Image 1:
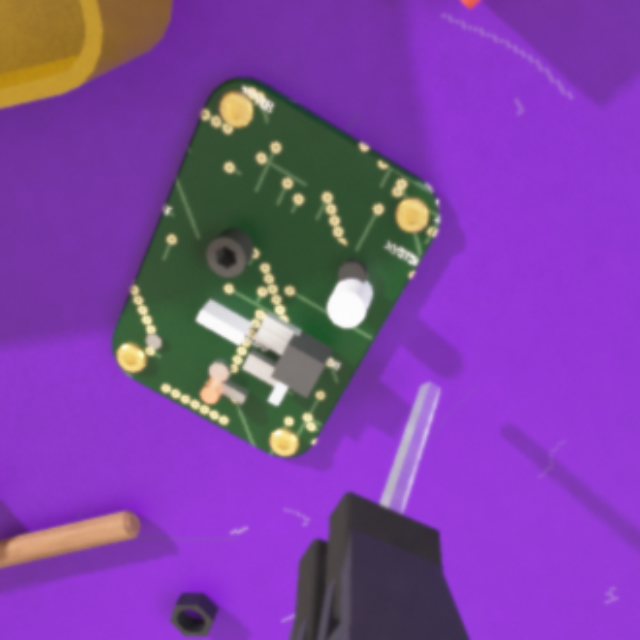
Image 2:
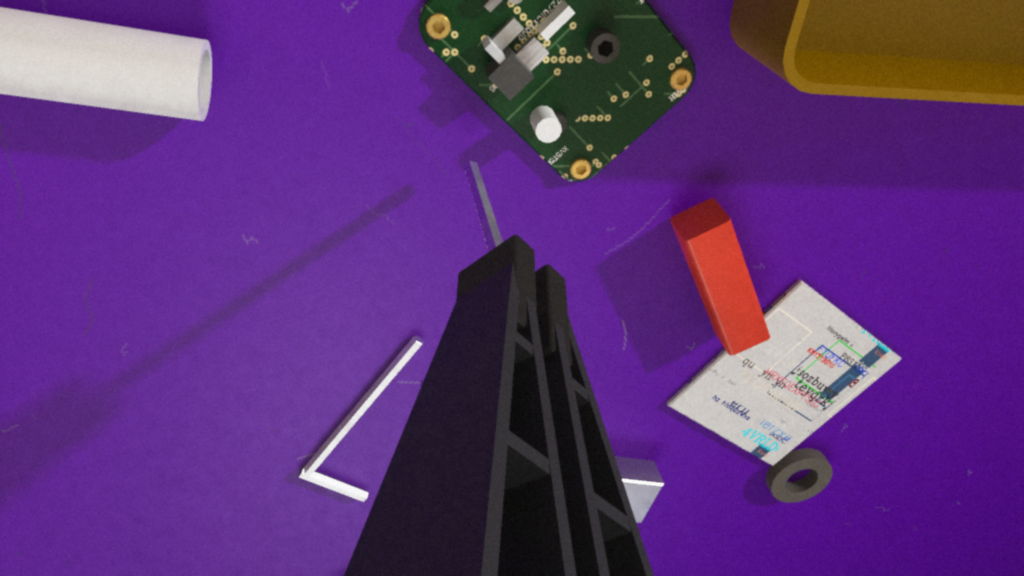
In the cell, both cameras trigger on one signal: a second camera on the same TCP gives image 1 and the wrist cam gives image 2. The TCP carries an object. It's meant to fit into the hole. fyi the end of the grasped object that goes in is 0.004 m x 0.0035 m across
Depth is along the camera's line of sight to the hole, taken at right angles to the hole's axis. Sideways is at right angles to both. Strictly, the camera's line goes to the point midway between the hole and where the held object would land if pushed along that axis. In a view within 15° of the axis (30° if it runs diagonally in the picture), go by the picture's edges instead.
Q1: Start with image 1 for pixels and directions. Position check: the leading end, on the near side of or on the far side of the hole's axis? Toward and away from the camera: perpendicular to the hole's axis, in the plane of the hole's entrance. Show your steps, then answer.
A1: Image 1: leading end at [429, 390], hole at [226, 257]
Image 2: leading end at [471, 167], hole at [605, 48]
Let g be the gap along the axis, d the offset away from image 1's camera, and s the offset to the right in image 1
s ≈ 44.3 mm
In image 1 it looks -7.3 mm out along the axis: 0.43 g + 0.87 d - 0.24 s = -7.3
In image 2 it looks -1.9 mm out along the axis: 0.38 g - 0.93 d + 0.01 s = -1.9
Solving: g = 1.5 mm, d = 3.1 mm
Answer: Far side
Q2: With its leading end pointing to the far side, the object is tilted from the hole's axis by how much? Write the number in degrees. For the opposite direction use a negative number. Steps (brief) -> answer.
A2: Leading end at [429, 390]
30 mm back along its center line: [404, 467]
If it were straight, that would be at [407, 470]
The difference has a component of 0.9 px to the near side
At about 5.29 px/mm, that's 0.9 / 5.29 = 0.2 mm
Its rear end leans asin(0.2 / 30) = 0° that way
Answer: 0
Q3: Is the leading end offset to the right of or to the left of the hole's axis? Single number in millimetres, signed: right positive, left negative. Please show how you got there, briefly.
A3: Leading end at [429, 390], hole at [226, 257]
Gap along the axis ≈ 1.1 mm
Pushed straight in, it lands at [430, 388]
Its miss has a component of 241.8 px right
Scale that way ≈ 5.45 px/mm
Offset = 241.8 / 5.45 = 44.4 mm
Answer: 44.4
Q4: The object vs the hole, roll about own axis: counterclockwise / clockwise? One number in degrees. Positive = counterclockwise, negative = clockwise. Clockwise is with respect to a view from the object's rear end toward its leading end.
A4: -2
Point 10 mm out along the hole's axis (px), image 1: [209, 276]
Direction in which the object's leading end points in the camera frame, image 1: [0.19, -0.56, 0.81]
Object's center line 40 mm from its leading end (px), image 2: [494, 242]
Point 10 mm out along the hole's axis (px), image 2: [616, 61]
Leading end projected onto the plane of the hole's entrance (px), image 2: [470, 165]
